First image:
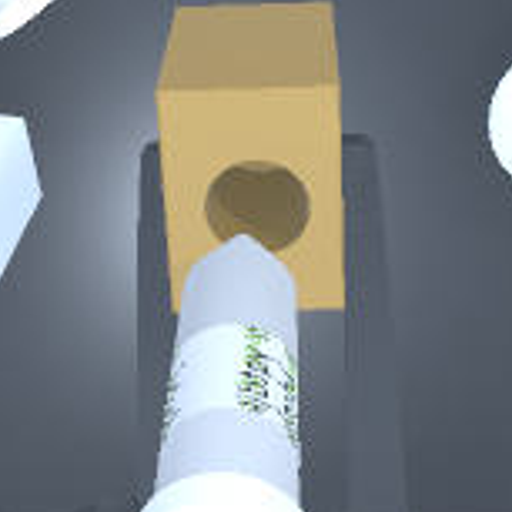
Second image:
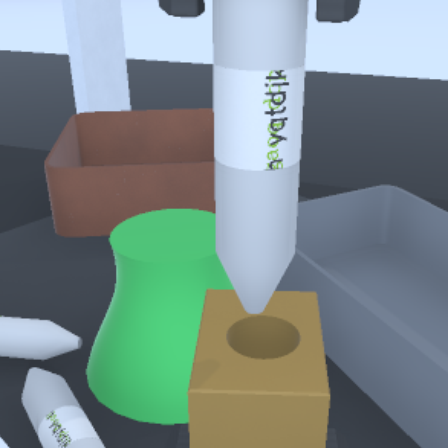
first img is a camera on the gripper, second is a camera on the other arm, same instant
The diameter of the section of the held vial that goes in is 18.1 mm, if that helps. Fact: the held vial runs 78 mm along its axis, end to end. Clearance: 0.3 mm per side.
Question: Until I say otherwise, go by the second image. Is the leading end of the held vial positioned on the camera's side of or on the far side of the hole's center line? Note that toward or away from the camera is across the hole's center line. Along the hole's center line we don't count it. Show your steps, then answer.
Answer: The second image: leading end at (254, 308), hole at (263, 336)
The first image: leading end at (242, 246), hole at (257, 208)
Let g be the gap along the axis, d the offset away from the second image's camera, and s the offset to the right in the second image
s ≈ -2.4 mm
In the second image it looks 6.4 mm out along the axis: 0.81 g + 0.58 d + 0.01 s = 6.4
In the first image it looks 6.5 mm out along the axis: 0.45 g - 0.89 d - 0.08 s = 6.5
Solving: g = 9.5 mm, d = -2.3 mm
Final answer: Camera's side

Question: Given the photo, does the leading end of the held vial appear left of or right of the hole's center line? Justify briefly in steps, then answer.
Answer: Leading end at (254, 308), hole at (263, 336)
Gap along the axis ≈ 9.5 mm
Pushed straight in, it lands at (253, 341)
Its miss has a component of 9.5 px left
Scale that way ≈ 4.02 px/mm
Offset = 9.5 / 4.02 = 2.4 mm
Final answer: Left

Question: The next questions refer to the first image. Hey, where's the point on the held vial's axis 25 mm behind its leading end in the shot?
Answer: (237, 326)

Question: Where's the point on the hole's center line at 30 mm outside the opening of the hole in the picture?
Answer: (253, 296)

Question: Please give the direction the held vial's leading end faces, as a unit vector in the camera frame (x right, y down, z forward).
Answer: [0.04, -0.39, 0.92]

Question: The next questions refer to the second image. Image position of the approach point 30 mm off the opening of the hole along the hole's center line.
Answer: (266, 228)

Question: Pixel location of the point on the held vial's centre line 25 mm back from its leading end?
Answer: (256, 214)

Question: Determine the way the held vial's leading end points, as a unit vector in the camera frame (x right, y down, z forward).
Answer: [-0.02, 0.89, 0.46]

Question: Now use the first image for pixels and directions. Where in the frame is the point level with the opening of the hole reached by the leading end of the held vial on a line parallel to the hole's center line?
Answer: (244, 220)

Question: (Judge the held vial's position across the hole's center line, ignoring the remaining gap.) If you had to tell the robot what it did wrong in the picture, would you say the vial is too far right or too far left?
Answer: I'd say it's too far left.

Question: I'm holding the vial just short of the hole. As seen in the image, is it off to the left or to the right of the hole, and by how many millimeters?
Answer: To the left, 2.1 mm

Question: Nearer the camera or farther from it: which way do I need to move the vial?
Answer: Nearer the camera.

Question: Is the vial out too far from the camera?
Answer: Yes
